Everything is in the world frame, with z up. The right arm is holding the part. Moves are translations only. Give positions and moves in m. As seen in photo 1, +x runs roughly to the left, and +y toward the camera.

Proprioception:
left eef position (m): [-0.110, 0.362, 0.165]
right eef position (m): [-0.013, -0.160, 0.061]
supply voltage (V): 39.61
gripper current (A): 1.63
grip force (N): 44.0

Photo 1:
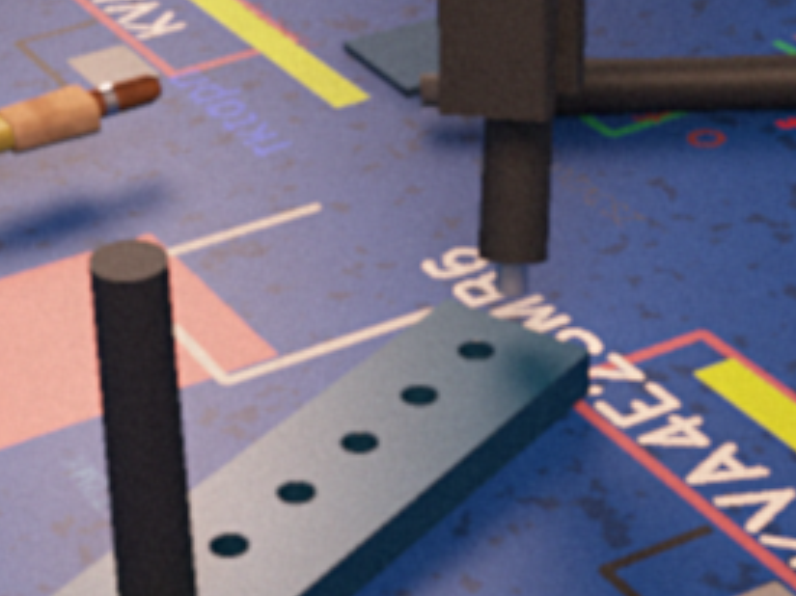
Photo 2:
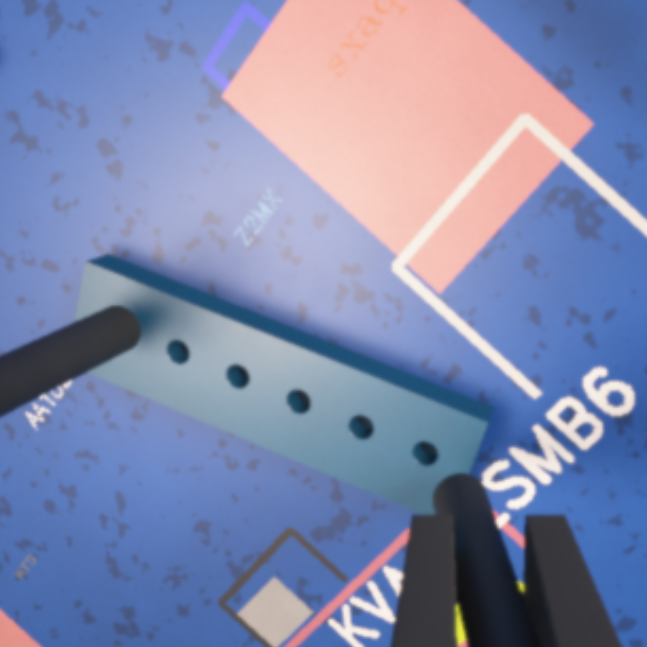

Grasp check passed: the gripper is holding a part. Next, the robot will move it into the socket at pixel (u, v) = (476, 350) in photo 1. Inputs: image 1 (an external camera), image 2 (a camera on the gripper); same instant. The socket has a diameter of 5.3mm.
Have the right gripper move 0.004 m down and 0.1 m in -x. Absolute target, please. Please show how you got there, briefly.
Now at [-0.013, -0.160, 0.061]
Move by [-0.100, 0.000, -0.004]
x: -0.013 - 0.100 = -0.113
y: -0.160 + 0.000 = -0.160
z: 0.061 - 0.004 = 0.057
Answer: [-0.113, -0.160, 0.057]
